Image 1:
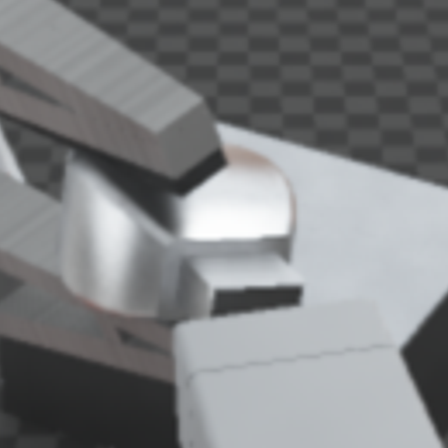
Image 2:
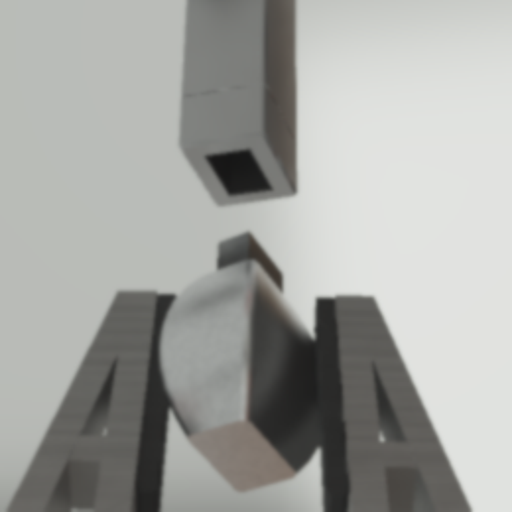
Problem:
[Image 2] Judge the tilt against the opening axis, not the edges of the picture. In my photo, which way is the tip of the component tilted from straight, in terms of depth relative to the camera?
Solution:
Away from the camera

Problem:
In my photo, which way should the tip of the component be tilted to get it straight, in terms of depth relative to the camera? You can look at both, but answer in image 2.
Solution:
Toward the camera

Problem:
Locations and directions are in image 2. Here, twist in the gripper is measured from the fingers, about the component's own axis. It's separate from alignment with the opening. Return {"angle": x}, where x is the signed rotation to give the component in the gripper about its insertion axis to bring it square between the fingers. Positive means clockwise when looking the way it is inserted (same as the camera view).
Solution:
{"angle": 29.8}

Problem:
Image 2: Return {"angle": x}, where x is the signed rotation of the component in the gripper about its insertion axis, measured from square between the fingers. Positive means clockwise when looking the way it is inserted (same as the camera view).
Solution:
{"angle": -29.8}

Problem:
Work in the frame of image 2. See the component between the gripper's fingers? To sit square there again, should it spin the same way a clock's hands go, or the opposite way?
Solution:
It should spin the same way as a clock's hands, by 29.8°.

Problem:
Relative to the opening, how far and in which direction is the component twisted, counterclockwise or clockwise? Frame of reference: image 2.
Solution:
It's twisted 12.4° counterclockwise.

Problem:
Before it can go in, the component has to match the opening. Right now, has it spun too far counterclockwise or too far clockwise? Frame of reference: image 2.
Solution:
counterclockwise

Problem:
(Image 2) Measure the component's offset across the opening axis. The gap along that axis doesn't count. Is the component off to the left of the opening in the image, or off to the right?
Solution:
It's off to the right.
